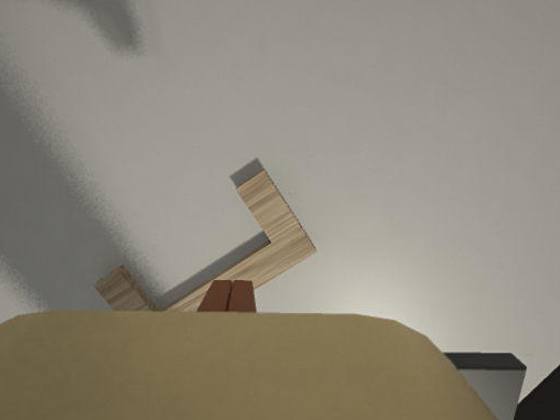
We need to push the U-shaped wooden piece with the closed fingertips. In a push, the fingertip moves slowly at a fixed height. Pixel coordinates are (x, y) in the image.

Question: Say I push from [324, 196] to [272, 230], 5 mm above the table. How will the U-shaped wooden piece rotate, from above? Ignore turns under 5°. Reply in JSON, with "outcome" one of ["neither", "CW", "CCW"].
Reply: {"outcome": "neither"}
